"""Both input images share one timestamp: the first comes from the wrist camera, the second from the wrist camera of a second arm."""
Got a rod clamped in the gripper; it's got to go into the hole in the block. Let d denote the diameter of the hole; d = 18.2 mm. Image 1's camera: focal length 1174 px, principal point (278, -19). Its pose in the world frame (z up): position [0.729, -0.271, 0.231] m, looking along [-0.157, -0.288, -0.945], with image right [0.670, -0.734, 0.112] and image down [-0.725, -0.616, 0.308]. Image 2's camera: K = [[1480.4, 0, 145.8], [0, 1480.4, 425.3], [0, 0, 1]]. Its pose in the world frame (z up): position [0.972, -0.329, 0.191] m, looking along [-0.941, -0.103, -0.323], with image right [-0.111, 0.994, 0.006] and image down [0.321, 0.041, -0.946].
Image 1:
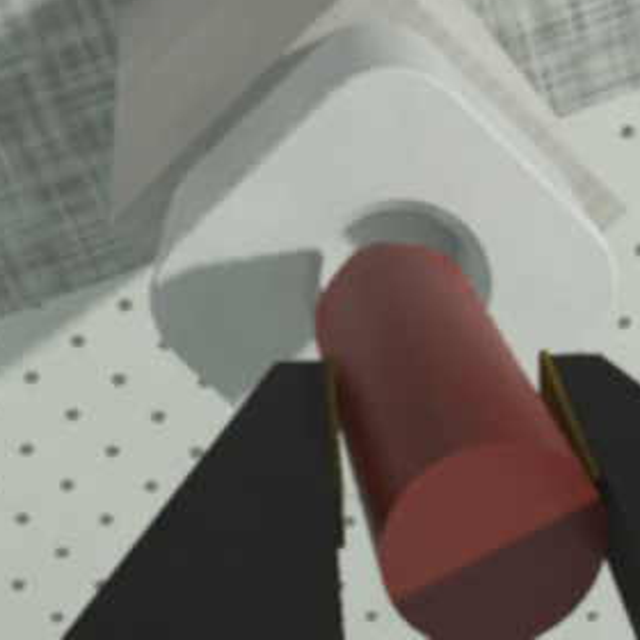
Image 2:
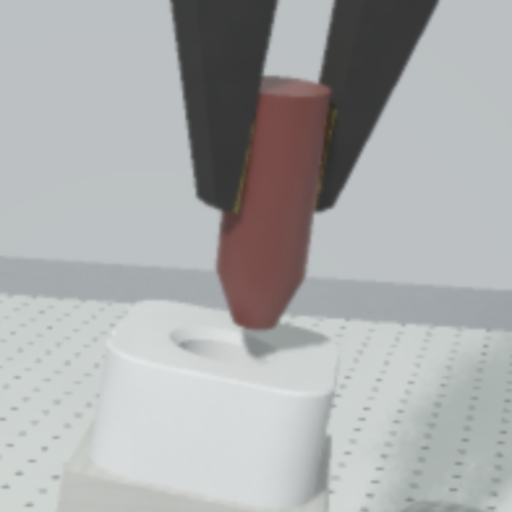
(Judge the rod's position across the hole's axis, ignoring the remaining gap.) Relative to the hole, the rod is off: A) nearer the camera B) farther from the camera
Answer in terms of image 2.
A
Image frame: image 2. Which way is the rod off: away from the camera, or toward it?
toward
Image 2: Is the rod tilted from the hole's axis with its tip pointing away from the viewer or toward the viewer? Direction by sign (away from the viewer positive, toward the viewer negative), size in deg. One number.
5
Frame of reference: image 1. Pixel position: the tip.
(378, 278)
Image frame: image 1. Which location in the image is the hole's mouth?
(398, 287)
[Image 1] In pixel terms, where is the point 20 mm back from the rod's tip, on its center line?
(417, 369)
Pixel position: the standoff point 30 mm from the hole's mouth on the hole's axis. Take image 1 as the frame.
(429, 433)
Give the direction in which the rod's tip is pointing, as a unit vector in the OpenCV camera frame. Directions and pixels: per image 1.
[-0.11, -0.19, 0.98]
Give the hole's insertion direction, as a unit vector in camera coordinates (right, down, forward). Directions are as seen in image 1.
[0.00, -0.20, 0.98]
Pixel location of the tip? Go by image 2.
(254, 322)
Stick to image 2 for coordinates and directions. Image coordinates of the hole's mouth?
(224, 345)
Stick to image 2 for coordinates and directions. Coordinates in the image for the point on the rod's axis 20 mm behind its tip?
(266, 223)
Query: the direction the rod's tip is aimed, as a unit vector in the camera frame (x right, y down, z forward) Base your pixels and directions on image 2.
[-0.08, 0.91, 0.41]
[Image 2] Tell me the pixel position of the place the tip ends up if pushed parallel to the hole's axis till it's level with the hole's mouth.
(248, 351)
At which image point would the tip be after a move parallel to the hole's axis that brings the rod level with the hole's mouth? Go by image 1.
(373, 255)
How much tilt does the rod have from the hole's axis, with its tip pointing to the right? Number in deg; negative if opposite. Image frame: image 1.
-6
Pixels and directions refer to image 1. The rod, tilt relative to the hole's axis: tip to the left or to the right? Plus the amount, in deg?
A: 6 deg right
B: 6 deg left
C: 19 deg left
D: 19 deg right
B
